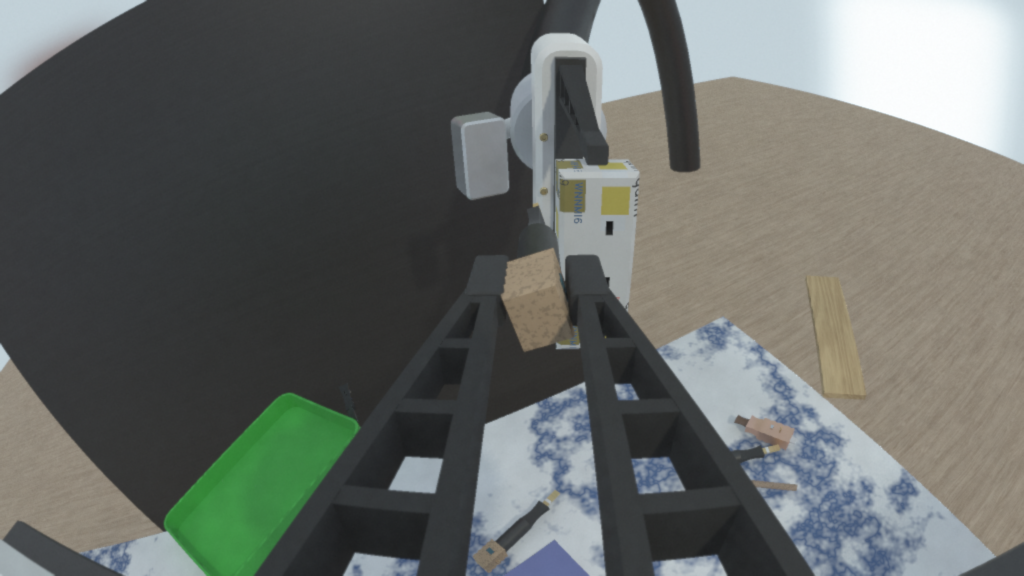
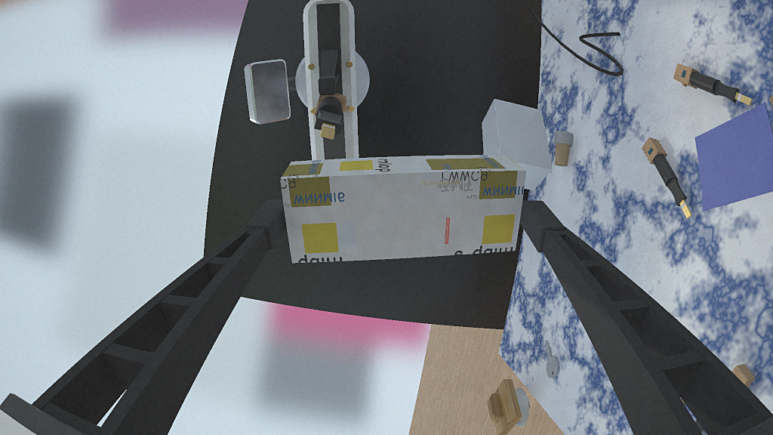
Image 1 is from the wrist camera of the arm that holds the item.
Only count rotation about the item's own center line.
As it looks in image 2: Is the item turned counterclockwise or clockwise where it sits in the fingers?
clockwise

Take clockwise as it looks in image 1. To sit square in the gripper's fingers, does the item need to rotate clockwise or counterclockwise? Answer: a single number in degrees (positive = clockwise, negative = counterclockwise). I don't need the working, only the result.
+18

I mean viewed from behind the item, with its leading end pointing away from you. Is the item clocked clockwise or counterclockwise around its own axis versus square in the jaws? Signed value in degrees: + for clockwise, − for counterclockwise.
-18

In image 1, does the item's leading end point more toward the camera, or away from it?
away

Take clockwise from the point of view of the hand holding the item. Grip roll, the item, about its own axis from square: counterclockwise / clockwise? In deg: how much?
counterclockwise, 18°

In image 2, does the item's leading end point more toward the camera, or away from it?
toward
